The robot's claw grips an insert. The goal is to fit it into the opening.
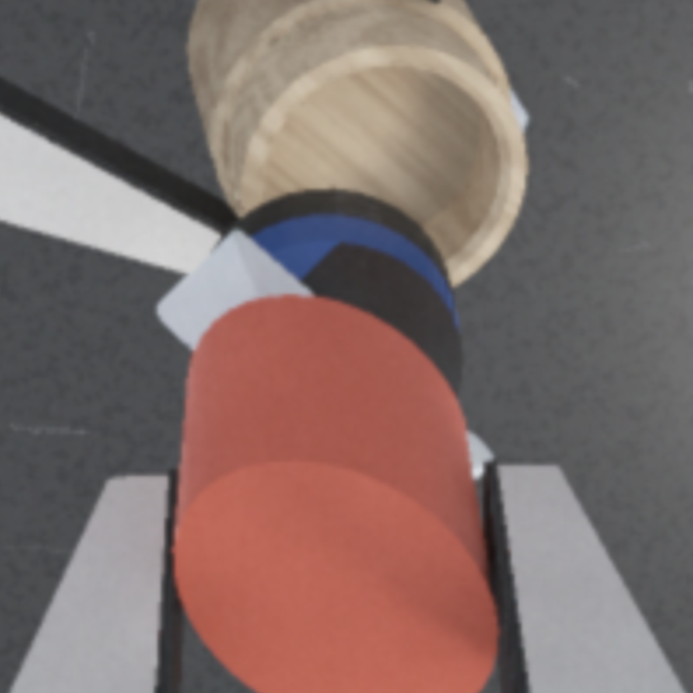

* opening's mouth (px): (384, 182)
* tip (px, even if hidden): (324, 302)
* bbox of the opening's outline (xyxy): [266, 69, 502, 288]
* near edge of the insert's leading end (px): (283, 196)
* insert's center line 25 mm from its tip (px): (329, 425)
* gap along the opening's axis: 20.2 mm
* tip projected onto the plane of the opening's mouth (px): (293, 211)

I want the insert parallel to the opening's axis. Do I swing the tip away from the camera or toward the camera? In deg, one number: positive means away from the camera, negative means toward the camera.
-6

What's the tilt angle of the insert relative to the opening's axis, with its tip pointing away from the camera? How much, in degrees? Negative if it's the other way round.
6

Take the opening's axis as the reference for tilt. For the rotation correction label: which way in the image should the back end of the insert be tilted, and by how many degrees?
Right, 7°

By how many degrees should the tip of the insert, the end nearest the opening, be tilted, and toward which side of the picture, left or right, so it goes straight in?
7° to the left
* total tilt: 9°
